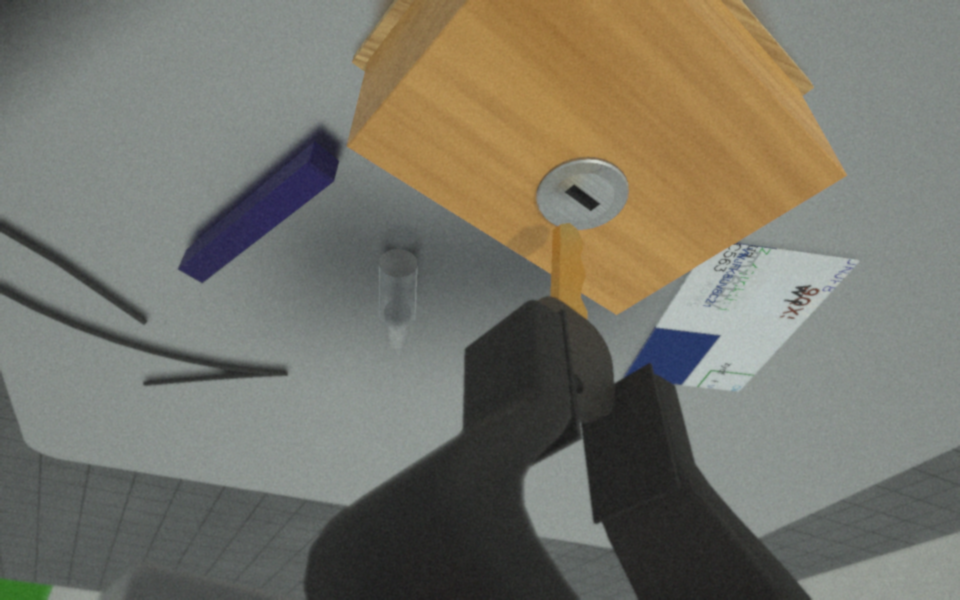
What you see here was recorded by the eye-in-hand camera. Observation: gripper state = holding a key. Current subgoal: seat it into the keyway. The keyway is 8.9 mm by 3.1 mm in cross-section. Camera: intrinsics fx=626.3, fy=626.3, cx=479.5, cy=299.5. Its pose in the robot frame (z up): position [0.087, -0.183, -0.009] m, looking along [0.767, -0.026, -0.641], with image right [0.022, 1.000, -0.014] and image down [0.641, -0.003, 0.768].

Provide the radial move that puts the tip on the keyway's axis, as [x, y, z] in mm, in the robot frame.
[-3.3, 3.2, 0.0]

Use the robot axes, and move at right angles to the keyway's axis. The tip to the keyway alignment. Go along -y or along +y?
+y
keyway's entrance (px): (582, 197)
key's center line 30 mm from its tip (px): (569, 328)
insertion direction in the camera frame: [0.01, -0.77, 0.64]

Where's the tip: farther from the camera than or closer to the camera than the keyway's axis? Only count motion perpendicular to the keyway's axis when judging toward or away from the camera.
farther

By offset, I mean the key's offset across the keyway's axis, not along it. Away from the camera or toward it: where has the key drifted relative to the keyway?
Away from it

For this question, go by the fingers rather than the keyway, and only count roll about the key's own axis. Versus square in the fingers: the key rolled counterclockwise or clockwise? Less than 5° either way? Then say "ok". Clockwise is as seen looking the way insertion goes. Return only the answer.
ok
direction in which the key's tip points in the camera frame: [0.10, -0.72, 0.68]
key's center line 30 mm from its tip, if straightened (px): (581, 335)
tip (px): (569, 228)

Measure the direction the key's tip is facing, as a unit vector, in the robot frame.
[0.06, 0.09, -0.99]

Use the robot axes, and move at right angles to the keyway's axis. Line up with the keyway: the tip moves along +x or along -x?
-x

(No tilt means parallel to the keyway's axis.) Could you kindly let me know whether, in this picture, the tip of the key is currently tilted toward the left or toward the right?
The tip is tilted toward the right.

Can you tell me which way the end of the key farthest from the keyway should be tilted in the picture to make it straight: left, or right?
Right
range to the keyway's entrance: 14.7 cm

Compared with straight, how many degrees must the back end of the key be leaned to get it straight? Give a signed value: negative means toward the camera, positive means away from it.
+4°
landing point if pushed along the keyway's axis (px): (567, 208)

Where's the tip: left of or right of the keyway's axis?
left

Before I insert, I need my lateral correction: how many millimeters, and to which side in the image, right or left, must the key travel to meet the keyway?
3.8 mm, right
